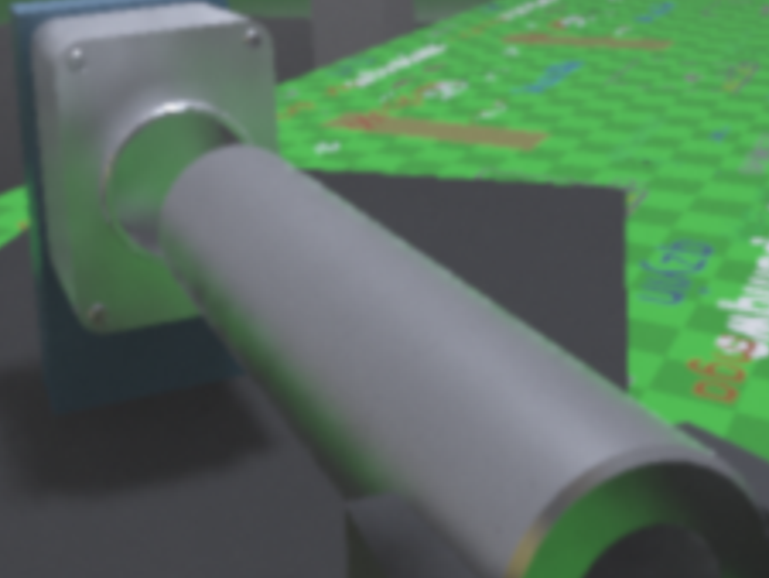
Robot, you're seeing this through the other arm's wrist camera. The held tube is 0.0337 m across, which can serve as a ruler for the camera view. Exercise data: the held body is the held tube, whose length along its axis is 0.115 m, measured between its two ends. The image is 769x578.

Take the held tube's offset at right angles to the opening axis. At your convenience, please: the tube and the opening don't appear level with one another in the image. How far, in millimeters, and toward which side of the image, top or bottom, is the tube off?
Toward the top, 4 mm

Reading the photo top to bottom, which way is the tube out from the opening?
Toward the top

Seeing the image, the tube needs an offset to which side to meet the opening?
The right

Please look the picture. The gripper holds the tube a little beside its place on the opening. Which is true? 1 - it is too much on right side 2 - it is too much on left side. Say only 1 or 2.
2

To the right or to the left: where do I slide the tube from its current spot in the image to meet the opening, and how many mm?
To the right, 2 mm
